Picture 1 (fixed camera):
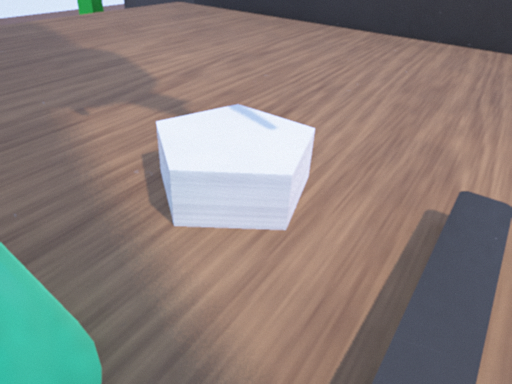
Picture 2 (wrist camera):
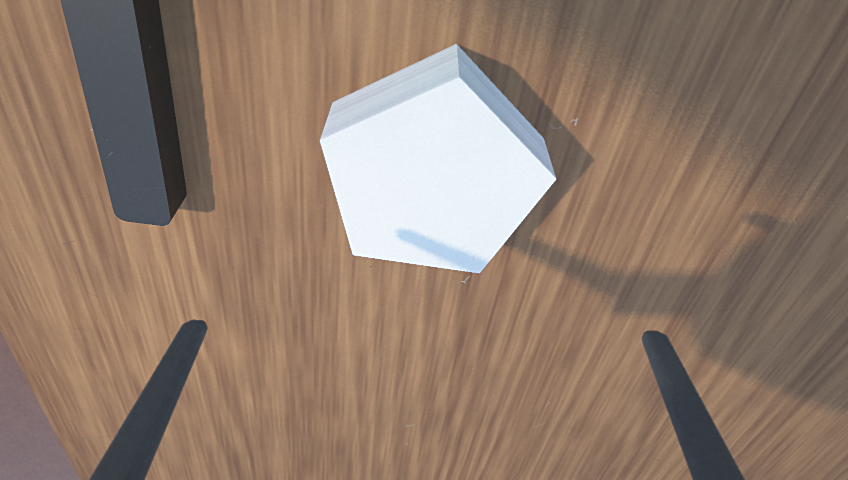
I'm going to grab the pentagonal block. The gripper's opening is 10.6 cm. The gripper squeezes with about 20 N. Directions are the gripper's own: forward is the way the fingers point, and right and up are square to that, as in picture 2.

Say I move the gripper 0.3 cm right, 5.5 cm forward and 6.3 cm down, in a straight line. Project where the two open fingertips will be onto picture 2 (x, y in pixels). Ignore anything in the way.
(297, 330) and (567, 336)

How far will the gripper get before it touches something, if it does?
All the way

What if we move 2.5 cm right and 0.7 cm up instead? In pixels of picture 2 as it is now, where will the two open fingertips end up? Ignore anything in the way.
(303, 306) and (755, 317)

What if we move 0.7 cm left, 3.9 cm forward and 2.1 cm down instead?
(238, 279) and (567, 287)

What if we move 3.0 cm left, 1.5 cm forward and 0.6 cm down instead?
(121, 295) and (510, 305)

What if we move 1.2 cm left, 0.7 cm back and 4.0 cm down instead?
(189, 439) and (569, 448)

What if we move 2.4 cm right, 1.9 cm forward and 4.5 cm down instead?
(333, 379) and (664, 387)

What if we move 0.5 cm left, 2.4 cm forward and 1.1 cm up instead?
(206, 227) and (607, 236)
